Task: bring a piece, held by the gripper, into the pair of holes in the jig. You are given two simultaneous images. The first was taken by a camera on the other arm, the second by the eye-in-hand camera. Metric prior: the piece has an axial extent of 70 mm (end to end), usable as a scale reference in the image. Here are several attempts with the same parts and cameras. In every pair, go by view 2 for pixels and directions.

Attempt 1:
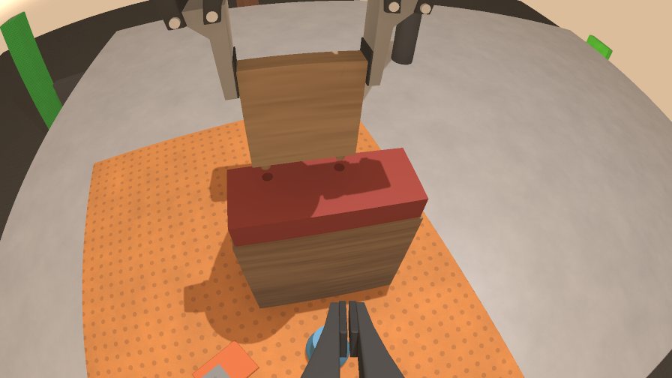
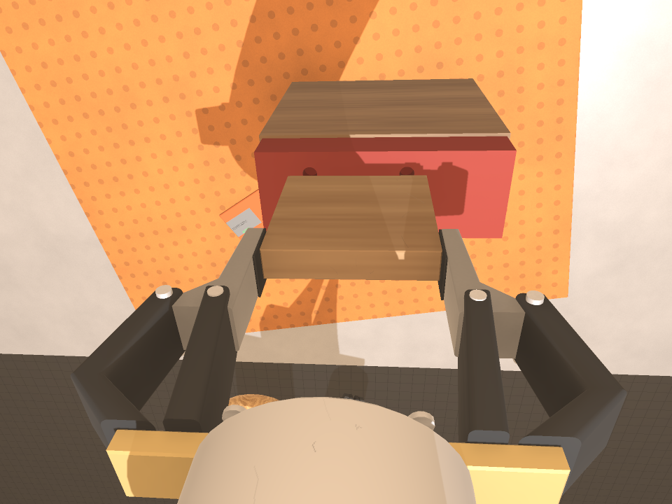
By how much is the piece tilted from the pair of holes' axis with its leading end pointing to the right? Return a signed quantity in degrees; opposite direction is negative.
0.0
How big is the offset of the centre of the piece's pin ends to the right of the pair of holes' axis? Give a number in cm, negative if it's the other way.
0.0
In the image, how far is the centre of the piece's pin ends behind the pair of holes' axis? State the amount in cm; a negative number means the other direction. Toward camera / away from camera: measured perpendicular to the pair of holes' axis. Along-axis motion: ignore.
0.0
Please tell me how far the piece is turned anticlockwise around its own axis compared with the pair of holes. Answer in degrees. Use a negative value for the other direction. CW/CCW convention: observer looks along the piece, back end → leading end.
0.0
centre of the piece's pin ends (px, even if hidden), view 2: (357, 181)

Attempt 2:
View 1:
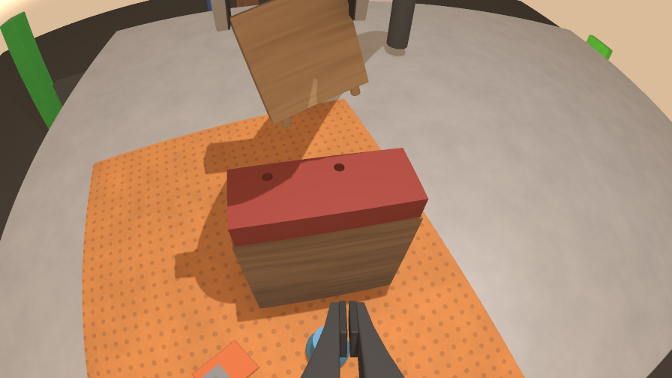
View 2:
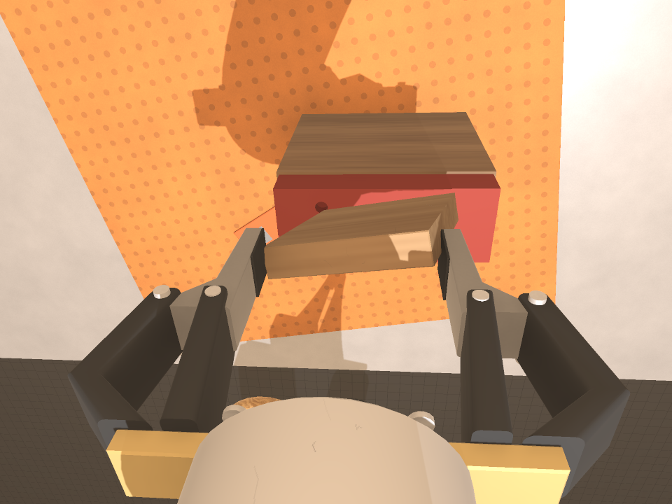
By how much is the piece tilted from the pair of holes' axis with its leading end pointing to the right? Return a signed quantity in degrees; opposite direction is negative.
15.7
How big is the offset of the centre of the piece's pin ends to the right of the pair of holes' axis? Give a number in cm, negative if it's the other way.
1.4
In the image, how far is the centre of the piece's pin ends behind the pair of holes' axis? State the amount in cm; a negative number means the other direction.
-1.6
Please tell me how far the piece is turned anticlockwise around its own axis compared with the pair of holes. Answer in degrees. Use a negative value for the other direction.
12.9
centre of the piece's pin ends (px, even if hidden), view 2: (392, 211)

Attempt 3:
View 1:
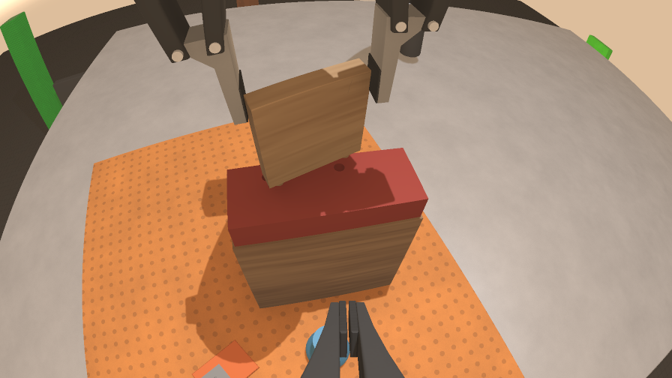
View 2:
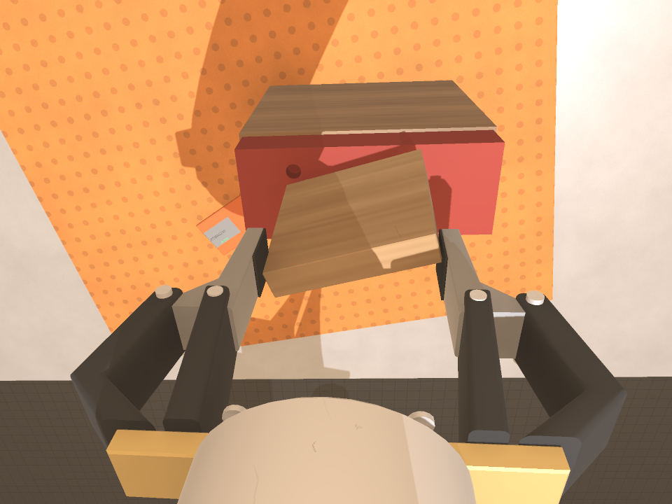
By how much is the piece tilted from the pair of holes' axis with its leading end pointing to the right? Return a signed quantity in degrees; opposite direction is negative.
2.8
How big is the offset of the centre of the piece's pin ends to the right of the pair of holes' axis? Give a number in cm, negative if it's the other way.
0.6
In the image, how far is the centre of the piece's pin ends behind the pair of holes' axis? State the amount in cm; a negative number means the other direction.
0.0
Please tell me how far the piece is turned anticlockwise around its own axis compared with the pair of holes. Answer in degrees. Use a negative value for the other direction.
16.3
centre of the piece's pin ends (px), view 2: (356, 171)
